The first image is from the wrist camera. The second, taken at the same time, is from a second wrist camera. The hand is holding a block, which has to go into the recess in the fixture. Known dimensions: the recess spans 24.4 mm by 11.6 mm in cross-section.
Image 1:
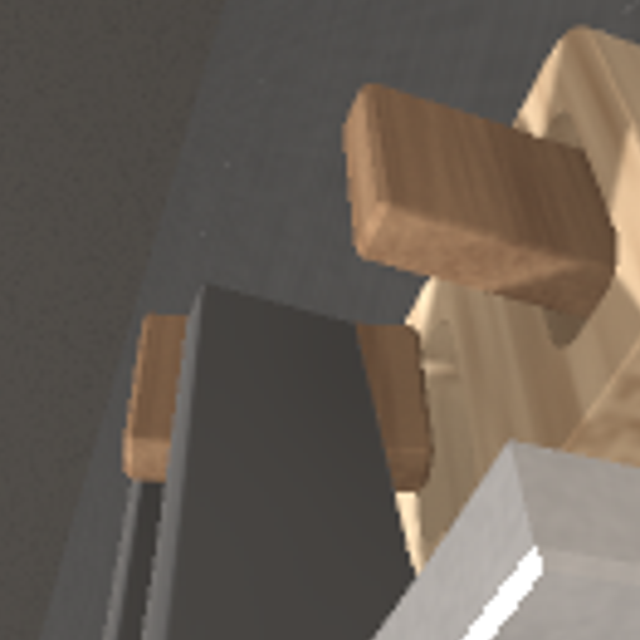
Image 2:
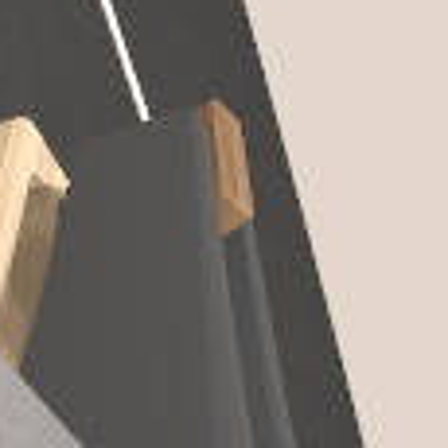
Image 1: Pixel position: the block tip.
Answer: (423, 405)

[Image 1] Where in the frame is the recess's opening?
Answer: (436, 426)

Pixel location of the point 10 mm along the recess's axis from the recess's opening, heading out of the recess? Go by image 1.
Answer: (343, 404)

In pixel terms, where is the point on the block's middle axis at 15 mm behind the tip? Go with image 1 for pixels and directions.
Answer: (269, 400)

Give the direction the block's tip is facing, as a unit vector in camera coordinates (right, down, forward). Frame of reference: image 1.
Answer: [1.00, 0.05, -0.01]

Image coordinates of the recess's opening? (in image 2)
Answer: (40, 253)

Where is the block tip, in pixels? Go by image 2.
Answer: (65, 260)

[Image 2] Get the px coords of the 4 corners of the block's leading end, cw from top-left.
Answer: (57, 207), (79, 225), (74, 317), (49, 298)

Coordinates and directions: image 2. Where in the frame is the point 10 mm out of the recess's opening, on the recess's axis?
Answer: (110, 234)

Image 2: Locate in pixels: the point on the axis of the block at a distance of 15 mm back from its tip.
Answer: (152, 206)

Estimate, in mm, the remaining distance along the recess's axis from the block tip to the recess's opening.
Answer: 2 mm

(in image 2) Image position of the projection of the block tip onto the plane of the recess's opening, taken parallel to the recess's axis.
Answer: (48, 264)

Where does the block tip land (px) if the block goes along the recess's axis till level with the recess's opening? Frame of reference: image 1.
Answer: (446, 410)

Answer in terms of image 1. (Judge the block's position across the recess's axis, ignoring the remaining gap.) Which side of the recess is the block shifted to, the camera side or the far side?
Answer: The camera side, 1 mm.

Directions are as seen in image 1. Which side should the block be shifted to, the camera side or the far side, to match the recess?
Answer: The far side, 1 mm.

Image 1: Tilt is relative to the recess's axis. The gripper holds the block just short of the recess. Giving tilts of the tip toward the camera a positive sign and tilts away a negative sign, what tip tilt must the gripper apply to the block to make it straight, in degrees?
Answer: -13°

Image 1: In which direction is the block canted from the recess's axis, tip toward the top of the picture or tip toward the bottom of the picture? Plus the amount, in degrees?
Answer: Up, 12°

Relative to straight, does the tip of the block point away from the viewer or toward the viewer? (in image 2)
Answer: away

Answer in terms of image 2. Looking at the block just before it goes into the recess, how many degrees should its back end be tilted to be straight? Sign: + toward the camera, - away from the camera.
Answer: -10°

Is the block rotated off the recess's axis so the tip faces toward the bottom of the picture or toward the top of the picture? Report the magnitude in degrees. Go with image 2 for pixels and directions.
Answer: Down, 14°

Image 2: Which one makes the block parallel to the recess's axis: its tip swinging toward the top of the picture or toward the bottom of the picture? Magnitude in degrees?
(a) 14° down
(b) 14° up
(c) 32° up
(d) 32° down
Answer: b
